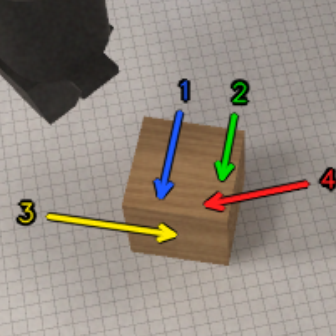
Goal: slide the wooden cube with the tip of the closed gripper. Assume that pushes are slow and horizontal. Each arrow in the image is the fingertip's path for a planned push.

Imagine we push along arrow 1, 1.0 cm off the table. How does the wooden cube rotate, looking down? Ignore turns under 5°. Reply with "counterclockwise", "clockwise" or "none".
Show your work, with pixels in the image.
The push goes from (179, 113) to (160, 195).
In the image, it goes mostly down.
The center of mass is at (186, 192). Projected to the push's height, it's at (188, 208).
The push's line passes left of the center of mass.
Pushing down, left of the center of mass, turns it counterclockwise.
Answer: counterclockwise
